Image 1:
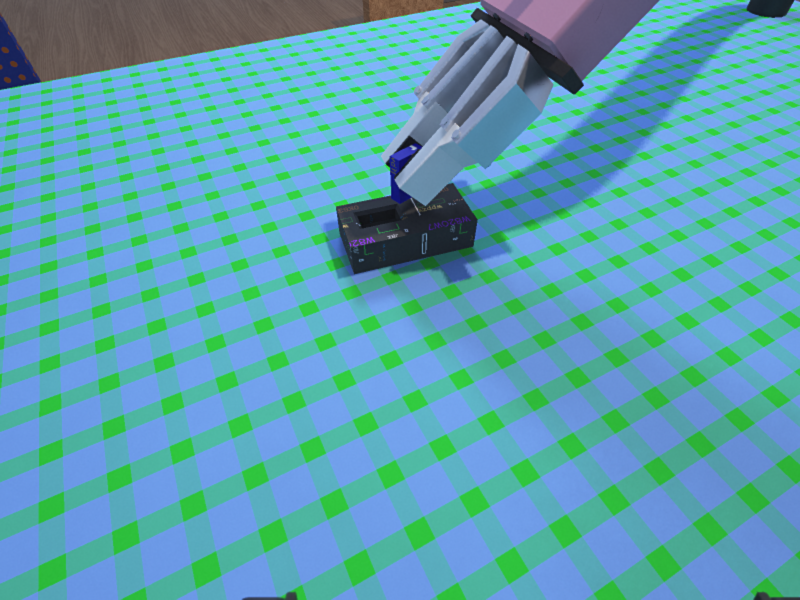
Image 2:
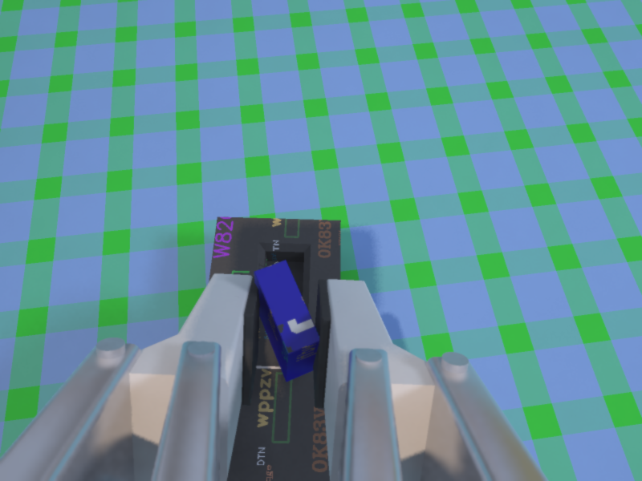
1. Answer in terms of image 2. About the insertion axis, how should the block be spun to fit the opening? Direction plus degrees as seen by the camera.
CW 25°
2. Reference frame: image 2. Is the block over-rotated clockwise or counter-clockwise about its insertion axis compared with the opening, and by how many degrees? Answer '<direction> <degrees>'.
counter-clockwise 25
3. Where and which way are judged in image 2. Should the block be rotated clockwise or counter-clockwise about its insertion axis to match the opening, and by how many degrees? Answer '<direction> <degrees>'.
clockwise 25
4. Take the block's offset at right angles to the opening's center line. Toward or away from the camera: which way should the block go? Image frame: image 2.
Away from the camera
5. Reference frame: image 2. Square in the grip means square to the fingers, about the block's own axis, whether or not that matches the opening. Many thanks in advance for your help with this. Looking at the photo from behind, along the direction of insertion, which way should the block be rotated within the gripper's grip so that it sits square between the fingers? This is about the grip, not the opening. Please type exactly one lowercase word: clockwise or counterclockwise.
clockwise
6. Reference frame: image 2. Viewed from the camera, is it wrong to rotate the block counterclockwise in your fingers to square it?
Yes
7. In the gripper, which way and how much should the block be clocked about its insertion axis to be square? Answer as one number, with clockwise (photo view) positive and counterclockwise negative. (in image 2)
25°
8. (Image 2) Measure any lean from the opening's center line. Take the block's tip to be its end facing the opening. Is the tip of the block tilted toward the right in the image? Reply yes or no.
no
